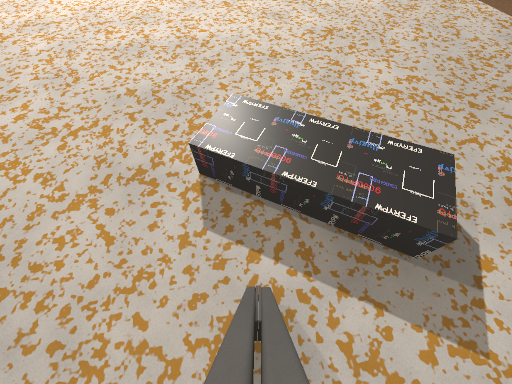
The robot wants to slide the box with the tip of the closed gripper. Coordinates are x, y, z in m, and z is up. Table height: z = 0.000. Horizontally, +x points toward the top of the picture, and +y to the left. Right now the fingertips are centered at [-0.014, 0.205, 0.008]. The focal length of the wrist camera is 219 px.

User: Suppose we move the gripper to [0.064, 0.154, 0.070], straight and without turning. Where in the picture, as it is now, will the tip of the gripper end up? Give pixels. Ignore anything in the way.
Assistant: [367, 85]

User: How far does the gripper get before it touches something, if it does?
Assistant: All the way
